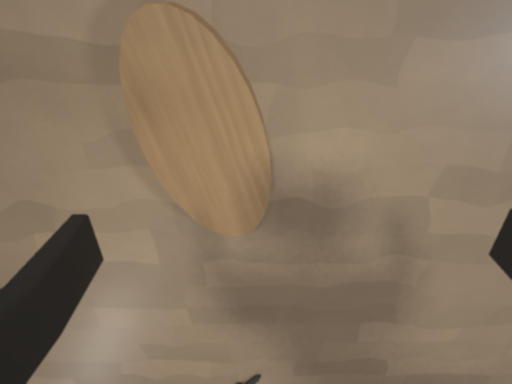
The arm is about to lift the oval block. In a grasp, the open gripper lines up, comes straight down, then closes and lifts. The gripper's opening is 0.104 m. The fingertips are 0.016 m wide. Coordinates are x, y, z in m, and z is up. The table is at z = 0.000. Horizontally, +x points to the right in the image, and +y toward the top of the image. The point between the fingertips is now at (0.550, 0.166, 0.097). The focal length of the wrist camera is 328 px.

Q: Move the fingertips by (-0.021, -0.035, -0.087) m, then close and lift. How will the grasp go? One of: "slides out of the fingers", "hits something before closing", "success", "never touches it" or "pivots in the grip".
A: success

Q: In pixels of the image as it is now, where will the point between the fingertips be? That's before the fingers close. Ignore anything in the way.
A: (235, 184)

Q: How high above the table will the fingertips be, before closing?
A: 0.010 m

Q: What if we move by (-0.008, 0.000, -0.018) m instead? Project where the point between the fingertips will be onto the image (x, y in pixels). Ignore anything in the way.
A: (263, 197)

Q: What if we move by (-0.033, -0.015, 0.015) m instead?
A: (165, 322)

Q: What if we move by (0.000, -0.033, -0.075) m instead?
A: (276, 191)

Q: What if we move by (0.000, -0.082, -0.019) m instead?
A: (280, 353)

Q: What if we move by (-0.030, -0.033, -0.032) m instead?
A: (206, 250)

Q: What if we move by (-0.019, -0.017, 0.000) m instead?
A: (226, 281)

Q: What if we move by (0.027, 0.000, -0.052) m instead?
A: (350, 151)

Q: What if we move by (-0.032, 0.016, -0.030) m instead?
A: (187, 135)
